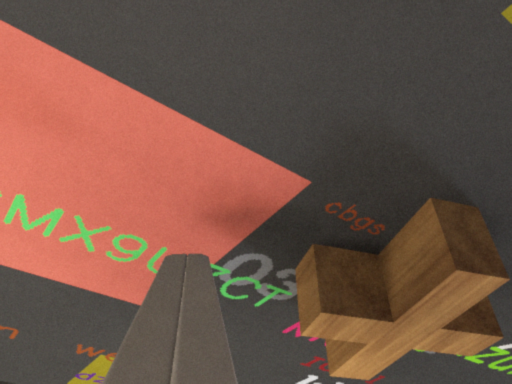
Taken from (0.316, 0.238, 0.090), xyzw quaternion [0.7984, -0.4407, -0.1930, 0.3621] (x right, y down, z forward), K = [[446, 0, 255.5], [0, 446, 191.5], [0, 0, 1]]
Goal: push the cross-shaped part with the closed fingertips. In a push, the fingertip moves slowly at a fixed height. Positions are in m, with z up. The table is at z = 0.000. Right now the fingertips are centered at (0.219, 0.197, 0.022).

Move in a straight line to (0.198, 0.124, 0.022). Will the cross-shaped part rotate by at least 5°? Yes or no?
Yes

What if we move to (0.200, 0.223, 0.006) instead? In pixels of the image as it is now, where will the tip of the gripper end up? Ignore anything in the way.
(89, 219)

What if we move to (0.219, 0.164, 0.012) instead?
(286, 261)
